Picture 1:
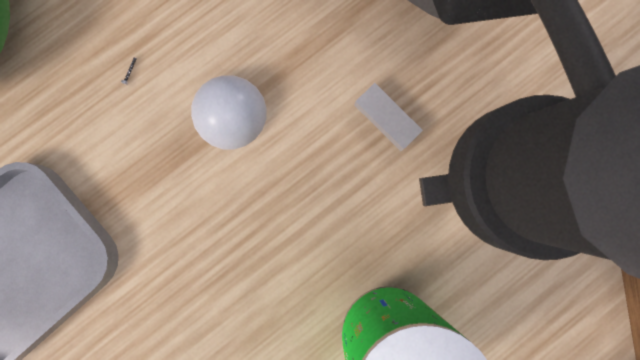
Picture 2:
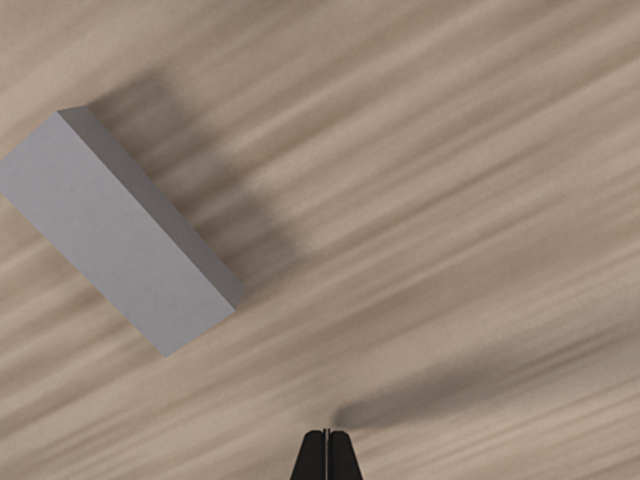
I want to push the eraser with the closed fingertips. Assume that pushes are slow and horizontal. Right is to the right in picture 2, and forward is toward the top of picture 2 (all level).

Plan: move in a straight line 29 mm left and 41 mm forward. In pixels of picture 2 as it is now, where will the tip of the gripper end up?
[208, 303]

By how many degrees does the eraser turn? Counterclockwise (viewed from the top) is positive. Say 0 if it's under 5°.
0
